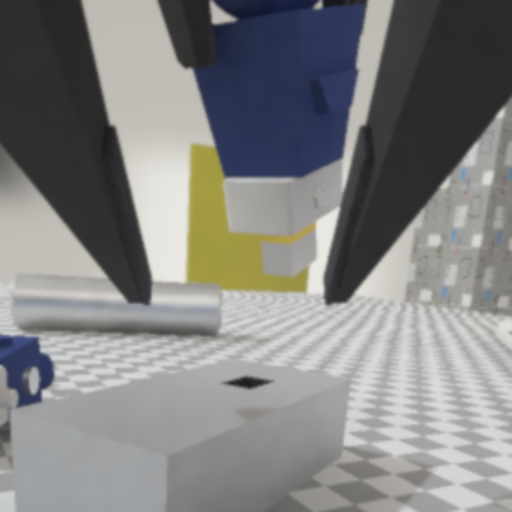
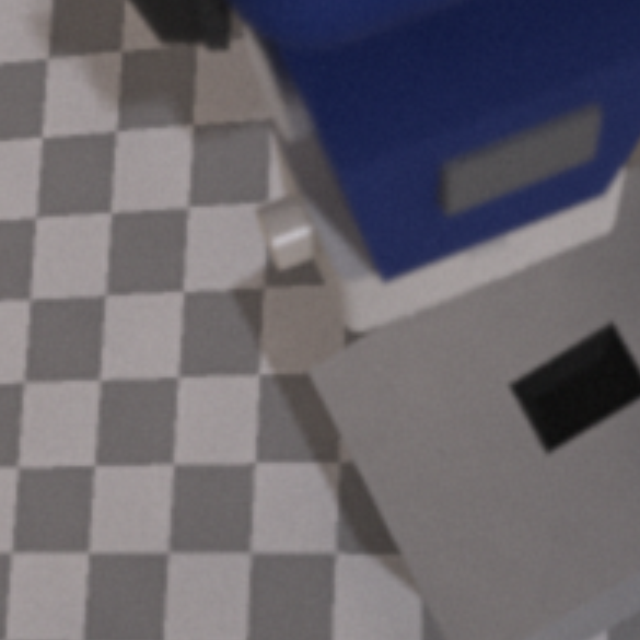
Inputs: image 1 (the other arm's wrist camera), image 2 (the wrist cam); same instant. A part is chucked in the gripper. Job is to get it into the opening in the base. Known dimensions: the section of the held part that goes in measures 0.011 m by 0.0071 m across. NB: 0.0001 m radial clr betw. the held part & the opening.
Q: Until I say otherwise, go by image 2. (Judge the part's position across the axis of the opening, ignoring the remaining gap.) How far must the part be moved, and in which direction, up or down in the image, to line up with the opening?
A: 6.4 mm down
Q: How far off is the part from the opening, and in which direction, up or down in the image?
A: 6.4 mm up
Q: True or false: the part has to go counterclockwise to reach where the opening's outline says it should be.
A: True.
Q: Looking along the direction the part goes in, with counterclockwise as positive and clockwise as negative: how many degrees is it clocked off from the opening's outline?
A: -3.0°
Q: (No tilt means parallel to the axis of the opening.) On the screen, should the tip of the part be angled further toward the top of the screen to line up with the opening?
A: Yes
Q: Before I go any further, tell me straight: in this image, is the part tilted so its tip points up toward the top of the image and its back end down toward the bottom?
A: No
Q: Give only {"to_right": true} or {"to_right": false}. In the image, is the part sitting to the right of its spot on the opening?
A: {"to_right": false}
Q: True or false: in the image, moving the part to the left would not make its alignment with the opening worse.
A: False
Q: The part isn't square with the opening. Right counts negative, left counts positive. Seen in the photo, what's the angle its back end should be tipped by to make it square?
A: 17.4°
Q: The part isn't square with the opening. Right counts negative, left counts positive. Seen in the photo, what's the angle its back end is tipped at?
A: -17.4°
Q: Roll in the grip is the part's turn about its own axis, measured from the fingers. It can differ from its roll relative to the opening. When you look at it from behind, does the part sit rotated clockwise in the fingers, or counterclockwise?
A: counterclockwise
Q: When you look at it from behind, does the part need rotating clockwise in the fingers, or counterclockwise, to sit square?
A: clockwise
